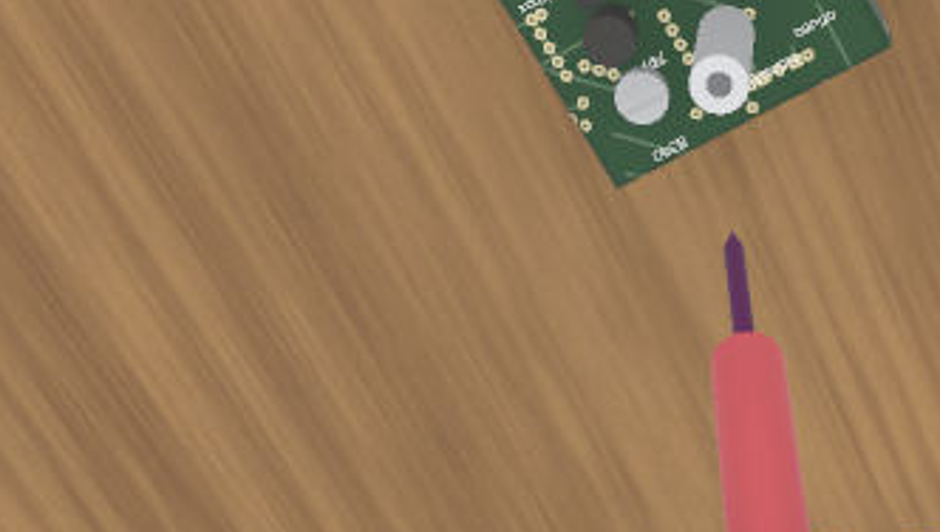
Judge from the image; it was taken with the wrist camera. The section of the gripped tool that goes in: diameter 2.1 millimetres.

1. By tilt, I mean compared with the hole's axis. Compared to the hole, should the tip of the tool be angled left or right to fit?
Right.
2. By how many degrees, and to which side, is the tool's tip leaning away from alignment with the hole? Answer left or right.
7 degrees, left
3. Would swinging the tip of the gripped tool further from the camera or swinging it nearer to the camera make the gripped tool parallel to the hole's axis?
Further
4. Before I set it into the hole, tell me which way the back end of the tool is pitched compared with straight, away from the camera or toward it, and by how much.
Away from the camera by 6°
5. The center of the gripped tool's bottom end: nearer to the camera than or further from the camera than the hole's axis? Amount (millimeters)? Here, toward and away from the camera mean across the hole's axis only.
14.0 mm further
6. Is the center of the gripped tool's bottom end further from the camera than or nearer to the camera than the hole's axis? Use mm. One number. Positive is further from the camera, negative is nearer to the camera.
14.0
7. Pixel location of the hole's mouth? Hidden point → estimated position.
[719, 84]
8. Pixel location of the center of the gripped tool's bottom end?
[731, 233]
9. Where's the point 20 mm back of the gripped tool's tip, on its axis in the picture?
[744, 341]
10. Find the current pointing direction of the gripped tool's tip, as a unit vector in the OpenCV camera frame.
[-0.07, -0.65, 0.76]
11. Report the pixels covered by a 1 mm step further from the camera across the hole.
9.8
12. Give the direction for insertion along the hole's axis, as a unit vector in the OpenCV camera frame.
[0.03, -0.55, 0.83]
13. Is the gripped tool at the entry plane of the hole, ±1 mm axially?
No
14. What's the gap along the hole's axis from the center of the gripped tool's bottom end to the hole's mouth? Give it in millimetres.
3.7 mm
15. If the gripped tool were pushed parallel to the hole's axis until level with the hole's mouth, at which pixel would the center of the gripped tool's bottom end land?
[733, 219]
